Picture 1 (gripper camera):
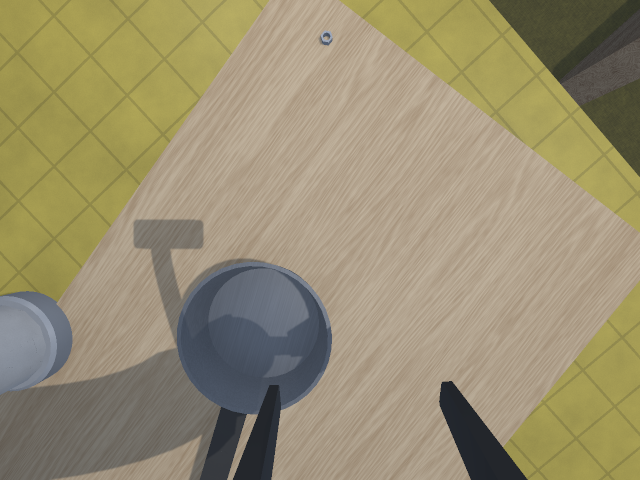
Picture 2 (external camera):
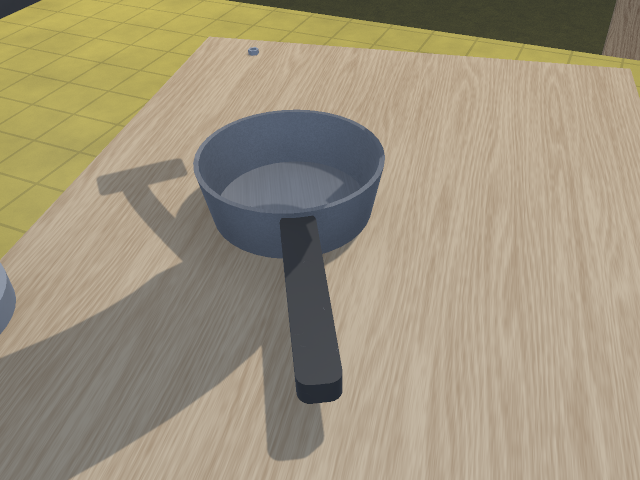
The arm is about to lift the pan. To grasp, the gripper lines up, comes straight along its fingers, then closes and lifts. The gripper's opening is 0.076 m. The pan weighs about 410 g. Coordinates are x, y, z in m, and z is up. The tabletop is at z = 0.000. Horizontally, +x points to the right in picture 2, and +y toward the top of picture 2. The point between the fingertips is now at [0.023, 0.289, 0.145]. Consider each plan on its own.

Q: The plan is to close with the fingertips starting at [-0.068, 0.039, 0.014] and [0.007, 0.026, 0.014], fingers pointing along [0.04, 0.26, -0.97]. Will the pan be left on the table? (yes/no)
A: yes

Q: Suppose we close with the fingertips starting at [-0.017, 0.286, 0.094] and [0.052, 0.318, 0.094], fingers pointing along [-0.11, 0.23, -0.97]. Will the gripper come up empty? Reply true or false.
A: true
